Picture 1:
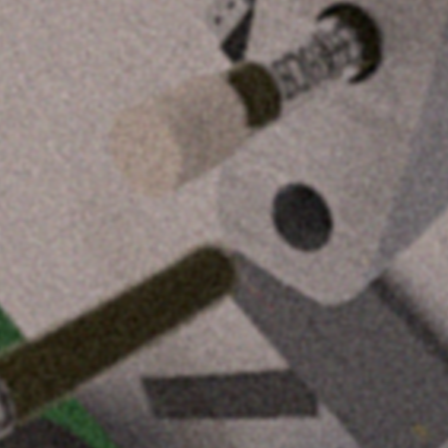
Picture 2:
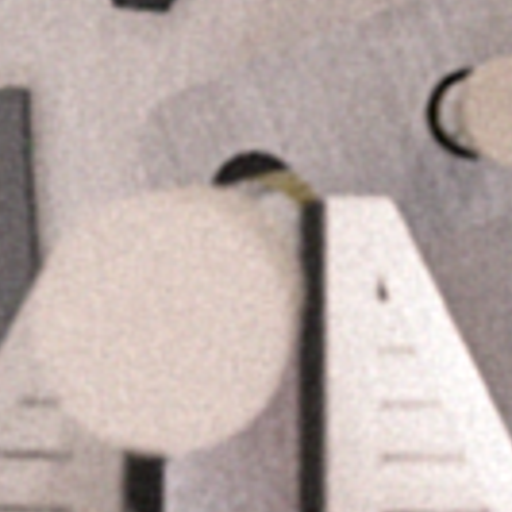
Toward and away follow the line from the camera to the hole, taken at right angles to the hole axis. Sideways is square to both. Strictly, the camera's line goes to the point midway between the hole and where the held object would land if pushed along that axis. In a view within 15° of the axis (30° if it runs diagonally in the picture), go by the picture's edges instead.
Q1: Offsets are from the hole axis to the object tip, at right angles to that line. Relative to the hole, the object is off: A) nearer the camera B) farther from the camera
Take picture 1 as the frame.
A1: A
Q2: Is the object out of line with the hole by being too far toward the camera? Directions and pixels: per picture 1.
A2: Yes
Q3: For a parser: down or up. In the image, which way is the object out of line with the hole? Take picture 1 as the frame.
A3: up
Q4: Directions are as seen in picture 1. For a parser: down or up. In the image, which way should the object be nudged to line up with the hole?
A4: down
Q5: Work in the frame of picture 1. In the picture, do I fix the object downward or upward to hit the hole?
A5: Fix it downward in the picture.
